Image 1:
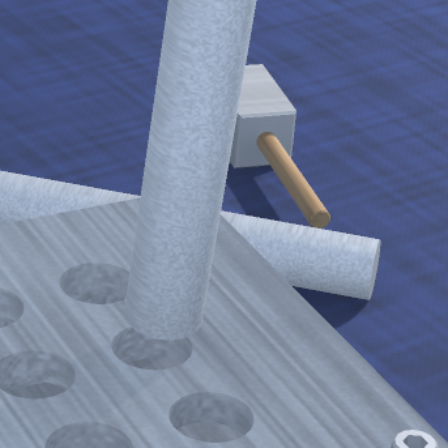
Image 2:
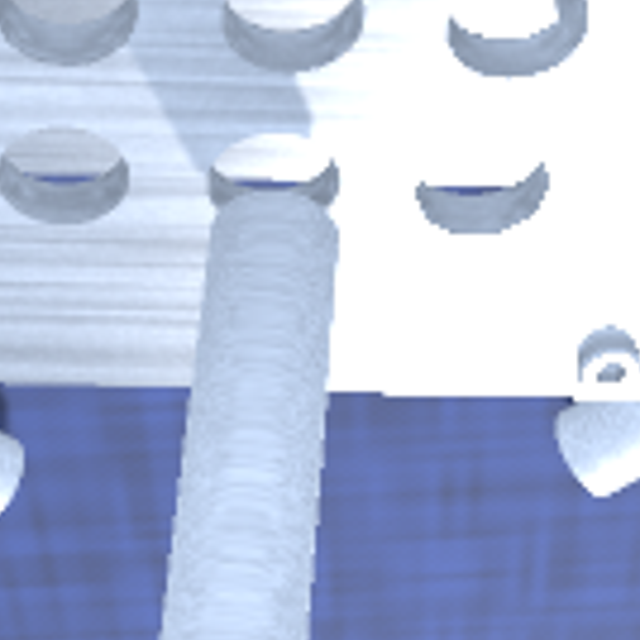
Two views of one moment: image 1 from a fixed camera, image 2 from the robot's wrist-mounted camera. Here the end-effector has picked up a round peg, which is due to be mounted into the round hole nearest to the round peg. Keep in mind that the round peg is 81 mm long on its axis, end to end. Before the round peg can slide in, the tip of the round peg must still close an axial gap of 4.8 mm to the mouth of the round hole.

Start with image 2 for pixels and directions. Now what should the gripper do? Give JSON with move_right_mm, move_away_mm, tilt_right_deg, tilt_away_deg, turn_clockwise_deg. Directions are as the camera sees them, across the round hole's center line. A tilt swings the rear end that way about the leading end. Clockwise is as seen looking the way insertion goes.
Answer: {"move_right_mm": 0.1, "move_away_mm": -1.4, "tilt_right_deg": 6, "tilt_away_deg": 0, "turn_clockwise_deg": 0}
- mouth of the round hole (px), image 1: (152, 346)
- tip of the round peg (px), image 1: (163, 315)
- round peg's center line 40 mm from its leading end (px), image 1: (201, 69)
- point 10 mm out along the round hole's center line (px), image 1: (156, 285)
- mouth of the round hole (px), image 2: (273, 183)
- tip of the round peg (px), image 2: (274, 237)
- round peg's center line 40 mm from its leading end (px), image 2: (235, 627)
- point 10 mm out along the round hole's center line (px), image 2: (277, 271)
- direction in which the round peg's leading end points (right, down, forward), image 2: [0.10, -0.84, 0.54]
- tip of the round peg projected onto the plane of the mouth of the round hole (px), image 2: (272, 195)
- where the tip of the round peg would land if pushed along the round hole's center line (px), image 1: (161, 344)
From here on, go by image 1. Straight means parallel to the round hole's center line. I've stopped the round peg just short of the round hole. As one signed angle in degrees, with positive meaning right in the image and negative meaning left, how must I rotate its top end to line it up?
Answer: -3.5°
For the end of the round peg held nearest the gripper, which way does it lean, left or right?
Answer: right
